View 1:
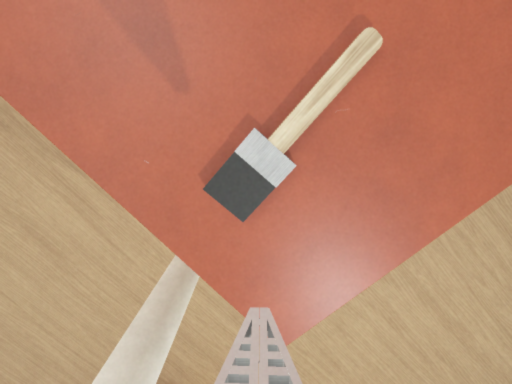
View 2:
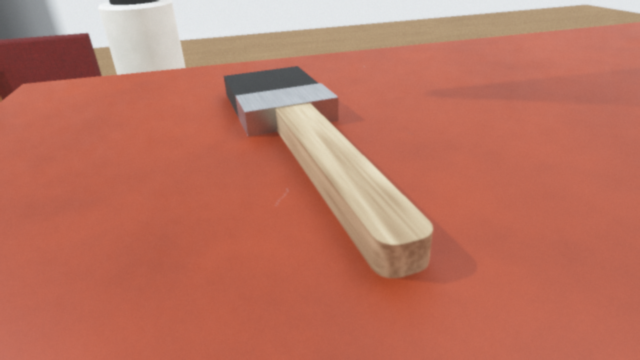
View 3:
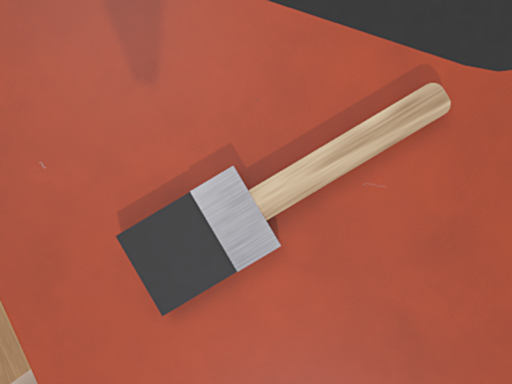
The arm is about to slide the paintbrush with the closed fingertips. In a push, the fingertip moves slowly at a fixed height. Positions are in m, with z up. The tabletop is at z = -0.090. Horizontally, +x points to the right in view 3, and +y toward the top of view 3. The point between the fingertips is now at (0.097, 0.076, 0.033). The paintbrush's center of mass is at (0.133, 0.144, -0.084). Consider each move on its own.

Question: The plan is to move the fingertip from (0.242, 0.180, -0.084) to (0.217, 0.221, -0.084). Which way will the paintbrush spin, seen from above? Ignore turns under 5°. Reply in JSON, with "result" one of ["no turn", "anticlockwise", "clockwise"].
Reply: {"result": "anticlockwise"}

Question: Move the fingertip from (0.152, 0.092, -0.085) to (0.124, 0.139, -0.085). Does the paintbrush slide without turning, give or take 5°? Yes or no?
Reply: No

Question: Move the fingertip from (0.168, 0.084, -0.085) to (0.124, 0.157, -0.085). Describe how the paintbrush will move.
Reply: It slides, and turns clockwise by about 20° (seen from above).

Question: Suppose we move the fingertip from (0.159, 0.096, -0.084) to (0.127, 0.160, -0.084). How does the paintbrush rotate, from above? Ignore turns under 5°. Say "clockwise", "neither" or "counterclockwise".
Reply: neither

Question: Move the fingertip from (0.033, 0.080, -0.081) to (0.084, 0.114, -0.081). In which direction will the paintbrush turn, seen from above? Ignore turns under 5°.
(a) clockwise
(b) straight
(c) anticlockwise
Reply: b

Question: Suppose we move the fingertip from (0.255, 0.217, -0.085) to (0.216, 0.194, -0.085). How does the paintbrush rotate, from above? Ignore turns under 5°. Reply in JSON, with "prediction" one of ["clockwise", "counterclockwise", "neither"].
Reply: {"prediction": "neither"}
